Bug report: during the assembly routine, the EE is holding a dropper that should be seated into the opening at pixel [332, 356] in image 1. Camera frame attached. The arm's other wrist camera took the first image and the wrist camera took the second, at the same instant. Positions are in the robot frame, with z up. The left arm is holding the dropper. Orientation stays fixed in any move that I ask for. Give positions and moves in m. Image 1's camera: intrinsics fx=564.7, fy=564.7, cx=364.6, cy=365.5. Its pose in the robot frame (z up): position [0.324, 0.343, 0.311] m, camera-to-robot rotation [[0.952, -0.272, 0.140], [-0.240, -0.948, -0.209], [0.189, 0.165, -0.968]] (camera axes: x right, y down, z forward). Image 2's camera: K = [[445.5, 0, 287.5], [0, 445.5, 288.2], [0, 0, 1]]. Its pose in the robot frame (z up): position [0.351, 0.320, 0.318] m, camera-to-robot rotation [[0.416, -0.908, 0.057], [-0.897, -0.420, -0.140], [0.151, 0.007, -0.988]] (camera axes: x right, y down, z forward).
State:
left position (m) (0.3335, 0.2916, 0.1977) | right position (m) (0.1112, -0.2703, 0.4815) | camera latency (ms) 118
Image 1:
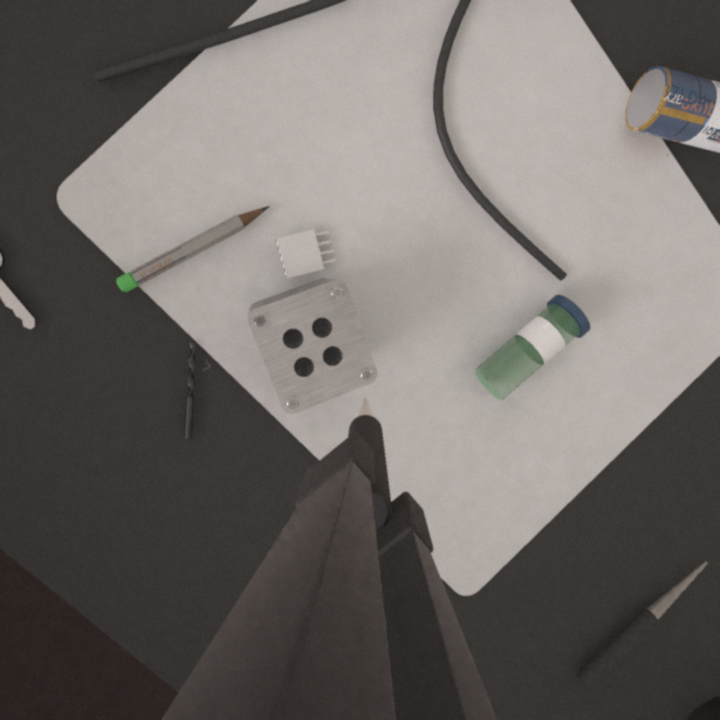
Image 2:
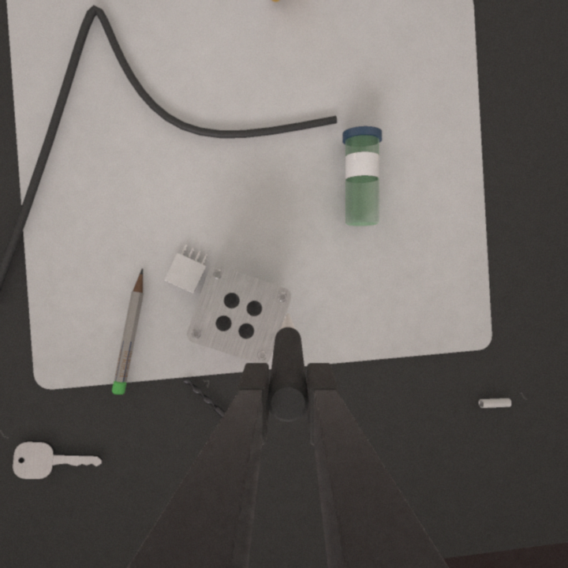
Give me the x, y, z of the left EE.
(0.3335, 0.2916, 0.1977)

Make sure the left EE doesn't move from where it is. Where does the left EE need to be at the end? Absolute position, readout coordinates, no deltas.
(0.3335, 0.2916, 0.1977)

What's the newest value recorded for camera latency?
118 ms

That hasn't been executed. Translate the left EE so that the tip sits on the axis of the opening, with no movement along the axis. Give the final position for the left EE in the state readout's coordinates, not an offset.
(0.3289, 0.3049, 0.1977)
